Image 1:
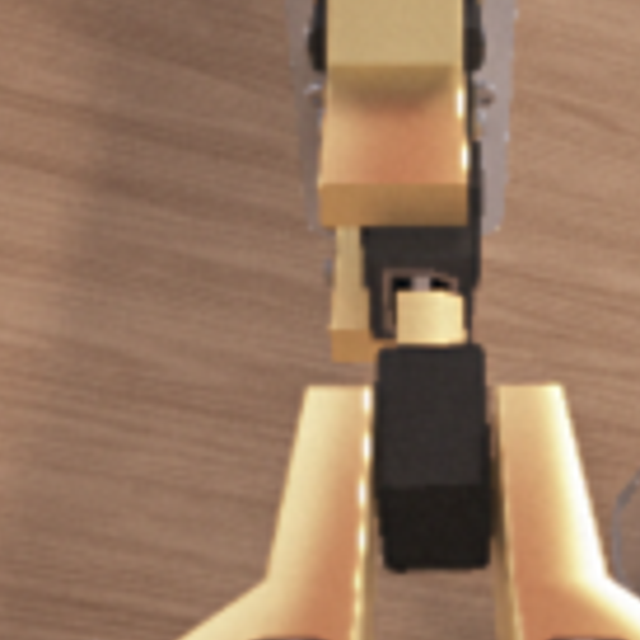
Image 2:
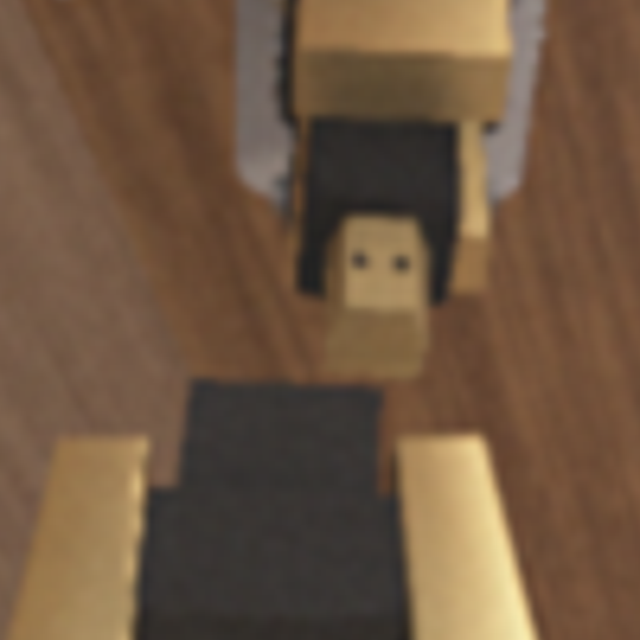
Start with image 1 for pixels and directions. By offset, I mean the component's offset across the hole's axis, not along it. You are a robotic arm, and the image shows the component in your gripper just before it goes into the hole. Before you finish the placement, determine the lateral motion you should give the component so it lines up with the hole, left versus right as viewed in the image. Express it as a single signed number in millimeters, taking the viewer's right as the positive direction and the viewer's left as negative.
-1.3 mm

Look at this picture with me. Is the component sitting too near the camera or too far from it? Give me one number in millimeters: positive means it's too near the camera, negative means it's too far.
+6.5 mm

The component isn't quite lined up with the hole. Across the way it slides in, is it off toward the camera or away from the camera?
toward
